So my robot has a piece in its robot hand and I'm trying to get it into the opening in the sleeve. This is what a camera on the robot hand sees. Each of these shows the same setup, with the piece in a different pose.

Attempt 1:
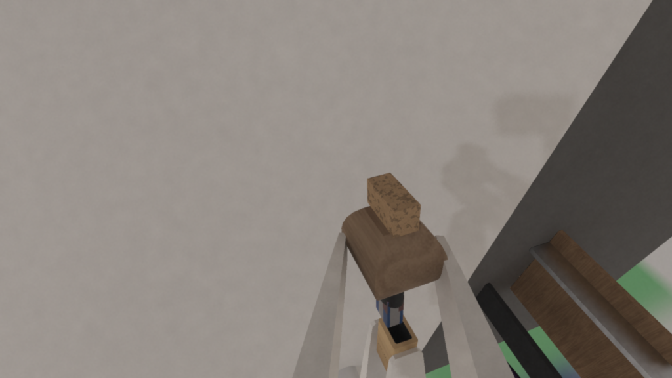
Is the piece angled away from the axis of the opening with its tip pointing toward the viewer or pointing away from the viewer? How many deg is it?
2° away
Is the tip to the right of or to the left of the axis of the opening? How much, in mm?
4 mm left
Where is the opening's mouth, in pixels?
[397, 329]
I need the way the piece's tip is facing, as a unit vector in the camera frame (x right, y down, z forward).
[0.09, 0.82, 0.57]
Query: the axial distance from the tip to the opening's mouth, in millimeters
8

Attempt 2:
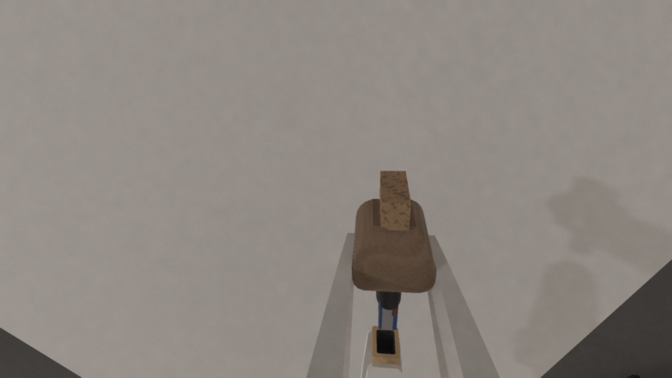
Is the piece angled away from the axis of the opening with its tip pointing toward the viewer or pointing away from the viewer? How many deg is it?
0°
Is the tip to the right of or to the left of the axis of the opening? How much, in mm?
0 mm
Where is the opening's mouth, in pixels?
[385, 341]
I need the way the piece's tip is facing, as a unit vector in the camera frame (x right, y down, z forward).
[0.05, 0.85, 0.52]
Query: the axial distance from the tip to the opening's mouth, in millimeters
15

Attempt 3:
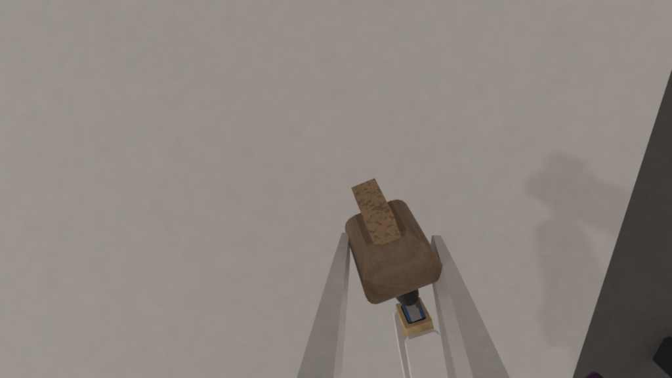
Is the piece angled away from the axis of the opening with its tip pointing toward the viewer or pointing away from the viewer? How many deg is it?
15° away
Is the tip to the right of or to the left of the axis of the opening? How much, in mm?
0 mm
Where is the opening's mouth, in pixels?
[412, 312]
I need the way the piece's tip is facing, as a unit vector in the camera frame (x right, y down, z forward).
[0.35, 0.74, 0.58]
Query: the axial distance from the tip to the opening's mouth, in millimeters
4

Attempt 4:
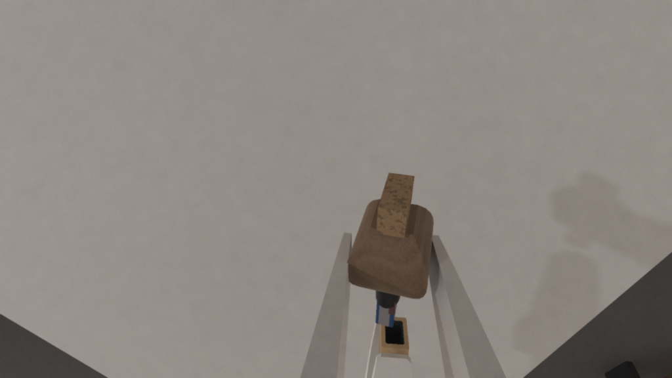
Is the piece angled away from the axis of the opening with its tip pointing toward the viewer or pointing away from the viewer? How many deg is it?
2° away
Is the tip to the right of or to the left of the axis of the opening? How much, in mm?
4 mm left
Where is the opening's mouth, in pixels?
[394, 331]
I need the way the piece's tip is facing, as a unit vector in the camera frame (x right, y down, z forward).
[0.04, 0.81, 0.58]
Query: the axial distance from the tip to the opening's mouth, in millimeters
11
